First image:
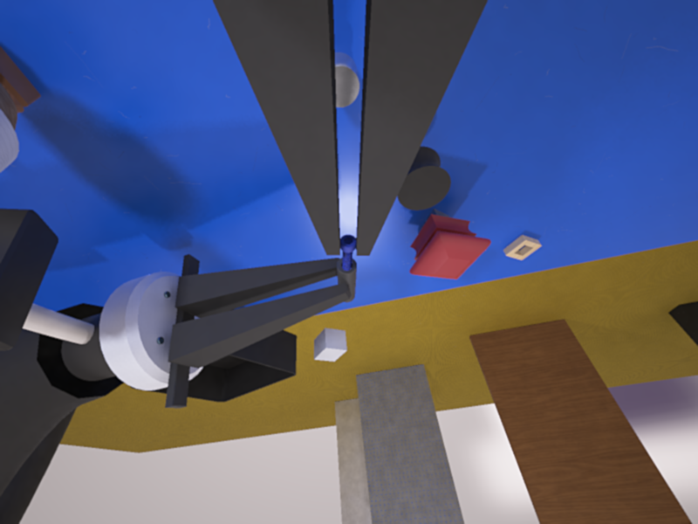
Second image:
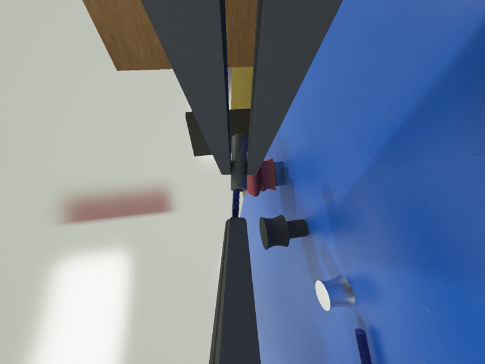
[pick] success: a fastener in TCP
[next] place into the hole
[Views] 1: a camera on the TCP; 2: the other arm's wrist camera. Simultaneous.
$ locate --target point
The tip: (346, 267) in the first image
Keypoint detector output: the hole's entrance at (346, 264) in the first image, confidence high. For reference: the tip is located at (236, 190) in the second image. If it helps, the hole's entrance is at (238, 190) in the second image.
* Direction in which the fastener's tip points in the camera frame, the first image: [-0.01, 0.49, 0.87]
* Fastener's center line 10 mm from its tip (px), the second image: (235, 203)
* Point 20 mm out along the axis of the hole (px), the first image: (346, 247)
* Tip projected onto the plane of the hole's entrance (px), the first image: (346, 267)
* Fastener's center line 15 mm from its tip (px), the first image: (347, 254)
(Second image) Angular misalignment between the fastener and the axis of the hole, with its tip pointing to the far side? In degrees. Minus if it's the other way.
-1
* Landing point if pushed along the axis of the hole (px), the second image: (236, 190)
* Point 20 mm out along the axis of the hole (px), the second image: (238, 215)
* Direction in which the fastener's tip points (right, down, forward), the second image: [0.04, -0.97, 0.25]
